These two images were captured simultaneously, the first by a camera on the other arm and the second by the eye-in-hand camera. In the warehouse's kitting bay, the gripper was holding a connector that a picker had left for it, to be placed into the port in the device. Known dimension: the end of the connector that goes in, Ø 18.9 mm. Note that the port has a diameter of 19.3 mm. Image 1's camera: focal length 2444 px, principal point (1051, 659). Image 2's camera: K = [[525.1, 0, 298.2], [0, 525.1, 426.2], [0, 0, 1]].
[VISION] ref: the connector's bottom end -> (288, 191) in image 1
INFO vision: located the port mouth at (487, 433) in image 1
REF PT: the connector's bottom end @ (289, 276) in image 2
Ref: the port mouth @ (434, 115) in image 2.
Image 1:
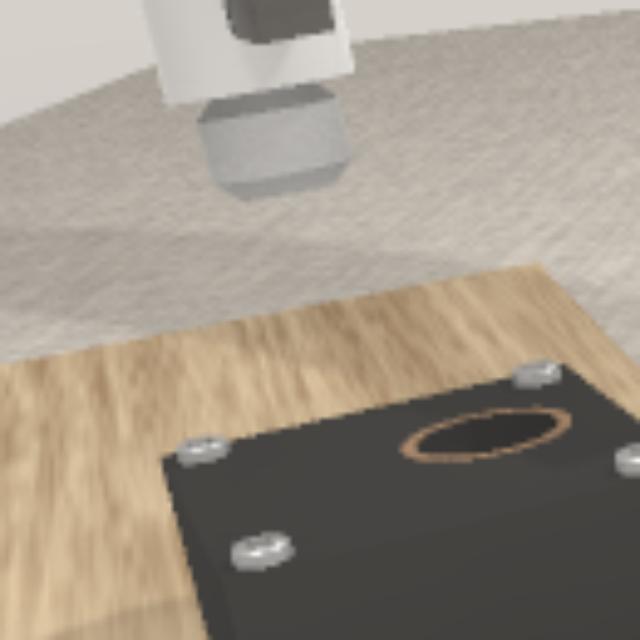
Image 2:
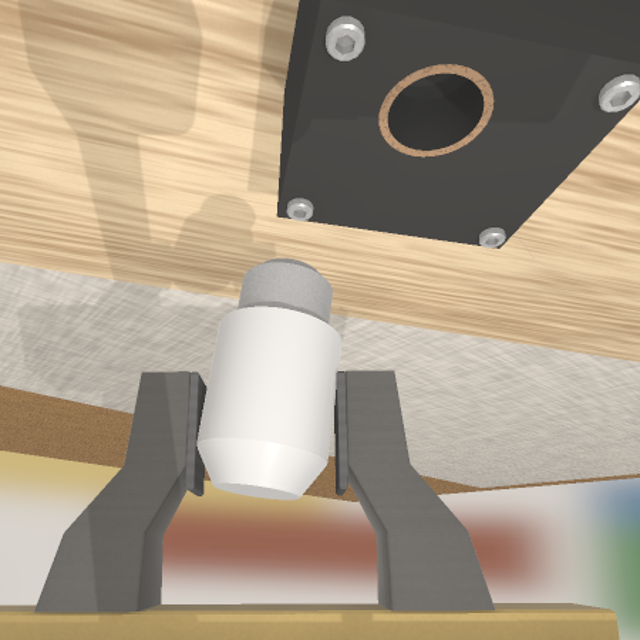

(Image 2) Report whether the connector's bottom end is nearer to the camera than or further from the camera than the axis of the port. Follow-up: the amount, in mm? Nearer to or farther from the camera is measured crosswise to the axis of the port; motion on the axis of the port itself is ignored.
7 mm further

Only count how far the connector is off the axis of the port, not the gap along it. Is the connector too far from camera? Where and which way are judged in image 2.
Yes

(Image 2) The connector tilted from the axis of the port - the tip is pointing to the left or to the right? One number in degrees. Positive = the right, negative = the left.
5
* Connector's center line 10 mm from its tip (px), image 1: (269, 117)
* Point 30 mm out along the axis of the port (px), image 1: (439, 214)
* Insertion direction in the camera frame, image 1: [0.12, 0.92, 0.38]
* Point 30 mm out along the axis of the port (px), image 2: (438, 243)
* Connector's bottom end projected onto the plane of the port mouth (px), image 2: (296, 148)
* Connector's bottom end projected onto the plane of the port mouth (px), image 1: (342, 416)
